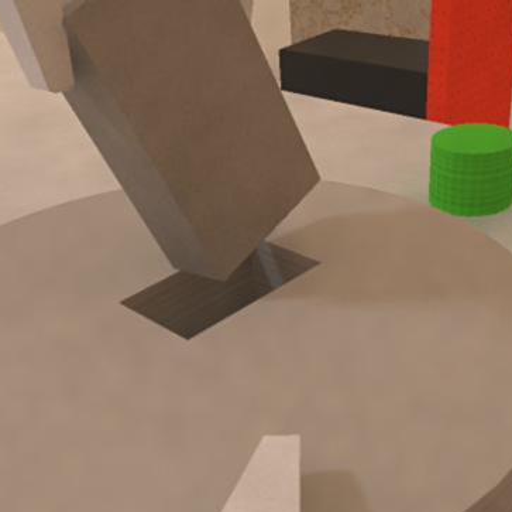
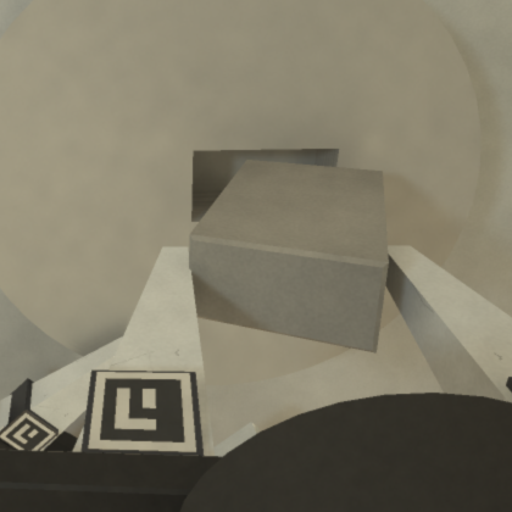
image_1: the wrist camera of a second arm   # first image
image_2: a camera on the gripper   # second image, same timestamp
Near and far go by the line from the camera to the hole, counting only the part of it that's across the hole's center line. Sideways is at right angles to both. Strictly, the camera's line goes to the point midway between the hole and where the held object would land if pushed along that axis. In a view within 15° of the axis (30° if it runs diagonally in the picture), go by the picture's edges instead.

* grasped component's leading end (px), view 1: [248, 226]
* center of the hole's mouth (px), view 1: [221, 282]
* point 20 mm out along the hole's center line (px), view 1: [213, 209]
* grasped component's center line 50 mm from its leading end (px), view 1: [153, 51]
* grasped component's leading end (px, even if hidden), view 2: [309, 195]
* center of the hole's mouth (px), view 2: [262, 186]
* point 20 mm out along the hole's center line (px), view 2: [273, 216]
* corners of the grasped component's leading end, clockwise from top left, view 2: [250, 161], [378, 172], [371, 230], [247, 215]
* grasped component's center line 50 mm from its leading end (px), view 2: [289, 257]
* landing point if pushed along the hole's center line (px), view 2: [301, 181]
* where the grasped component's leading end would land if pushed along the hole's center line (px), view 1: [251, 261]
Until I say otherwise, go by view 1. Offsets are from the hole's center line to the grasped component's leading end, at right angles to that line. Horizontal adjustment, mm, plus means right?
-8.2 mm
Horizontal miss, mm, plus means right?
8.2 mm
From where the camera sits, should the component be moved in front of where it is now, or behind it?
in front
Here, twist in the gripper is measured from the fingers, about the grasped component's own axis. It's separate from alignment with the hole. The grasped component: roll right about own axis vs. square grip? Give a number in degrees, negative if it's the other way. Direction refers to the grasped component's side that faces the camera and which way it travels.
-2
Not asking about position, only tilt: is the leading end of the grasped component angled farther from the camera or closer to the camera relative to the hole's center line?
farther
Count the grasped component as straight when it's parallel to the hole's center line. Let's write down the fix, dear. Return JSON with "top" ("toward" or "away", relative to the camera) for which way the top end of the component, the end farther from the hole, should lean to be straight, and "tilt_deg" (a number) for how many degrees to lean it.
{"top": "away", "tilt_deg": 6}
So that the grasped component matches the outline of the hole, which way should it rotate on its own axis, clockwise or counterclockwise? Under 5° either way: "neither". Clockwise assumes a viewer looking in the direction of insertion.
neither
